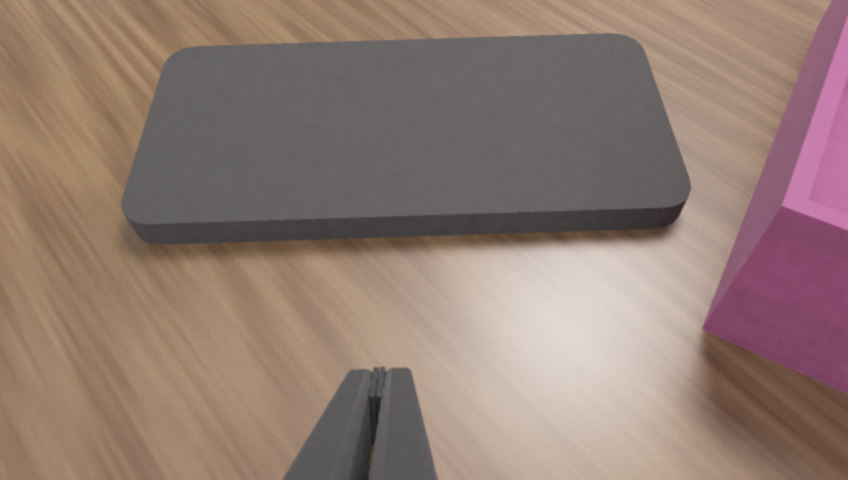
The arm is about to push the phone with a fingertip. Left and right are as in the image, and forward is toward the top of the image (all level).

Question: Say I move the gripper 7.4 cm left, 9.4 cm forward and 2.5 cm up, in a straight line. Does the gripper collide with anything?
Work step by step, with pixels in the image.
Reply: Path of the gripper's tip: (380, 389) to (129, 50)
Height above the table: 0.4 cm to 2.9 cm
Nothing is in the way.
Answer: No.
